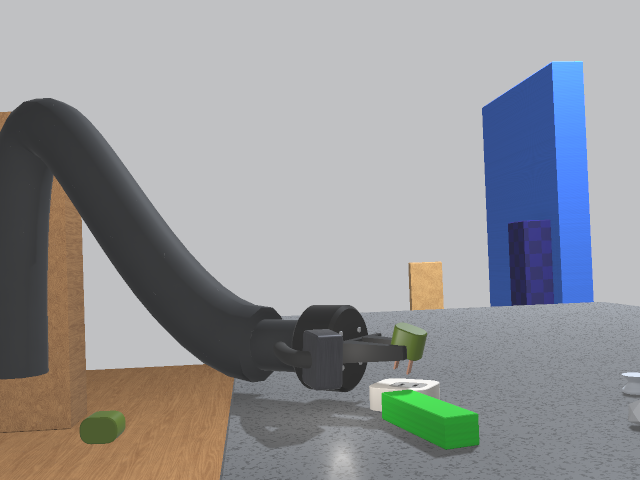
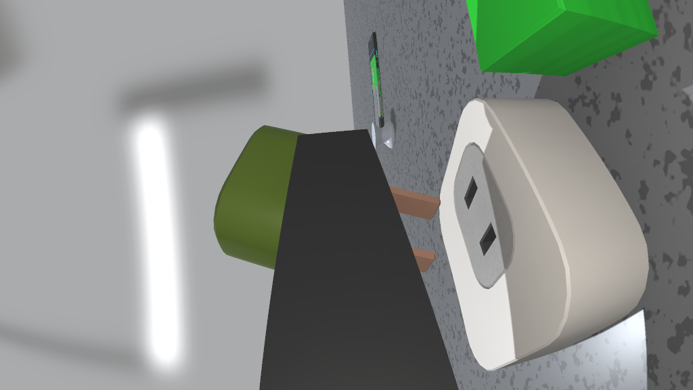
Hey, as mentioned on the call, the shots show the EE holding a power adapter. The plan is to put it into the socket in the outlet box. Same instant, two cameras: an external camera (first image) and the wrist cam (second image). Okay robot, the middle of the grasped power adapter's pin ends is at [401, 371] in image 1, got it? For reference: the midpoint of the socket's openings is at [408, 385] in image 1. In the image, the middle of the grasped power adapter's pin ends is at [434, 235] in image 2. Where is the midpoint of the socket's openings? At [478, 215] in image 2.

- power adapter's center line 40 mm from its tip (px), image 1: [411, 329]
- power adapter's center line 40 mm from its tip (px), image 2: [246, 188]
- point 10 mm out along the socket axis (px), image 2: [437, 220]
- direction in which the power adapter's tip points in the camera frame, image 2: [0.97, 0.24, -0.06]
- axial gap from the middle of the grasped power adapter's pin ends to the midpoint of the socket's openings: 12.3 mm
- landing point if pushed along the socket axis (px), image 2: [488, 228]
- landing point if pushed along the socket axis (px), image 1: [402, 385]
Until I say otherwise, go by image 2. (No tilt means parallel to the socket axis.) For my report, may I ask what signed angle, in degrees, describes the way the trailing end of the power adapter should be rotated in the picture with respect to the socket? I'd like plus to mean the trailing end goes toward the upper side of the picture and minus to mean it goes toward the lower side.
-20°
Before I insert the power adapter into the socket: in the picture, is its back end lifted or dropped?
Lifted
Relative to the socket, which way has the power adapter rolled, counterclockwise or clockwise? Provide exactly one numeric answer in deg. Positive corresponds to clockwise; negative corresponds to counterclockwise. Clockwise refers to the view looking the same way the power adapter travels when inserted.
2
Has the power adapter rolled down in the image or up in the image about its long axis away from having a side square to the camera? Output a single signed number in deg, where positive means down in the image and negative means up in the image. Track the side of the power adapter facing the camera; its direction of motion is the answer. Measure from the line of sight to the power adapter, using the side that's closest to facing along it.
-32
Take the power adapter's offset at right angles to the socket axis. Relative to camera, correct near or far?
Far
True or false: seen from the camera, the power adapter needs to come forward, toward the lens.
False
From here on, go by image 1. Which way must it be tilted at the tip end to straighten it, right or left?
right
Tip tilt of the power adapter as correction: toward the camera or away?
As correction, the tip should be tilted 15° toward the camera.
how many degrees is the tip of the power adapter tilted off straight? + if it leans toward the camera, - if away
-15°
